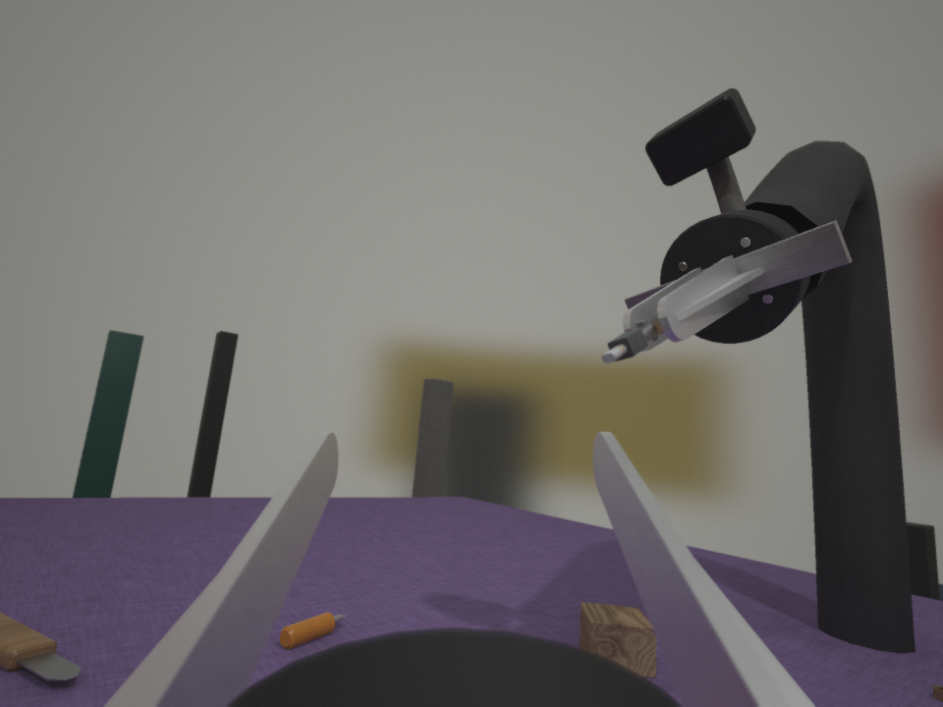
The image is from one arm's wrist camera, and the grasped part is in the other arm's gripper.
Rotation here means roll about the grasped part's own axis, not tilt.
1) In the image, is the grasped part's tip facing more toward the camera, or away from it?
Toward
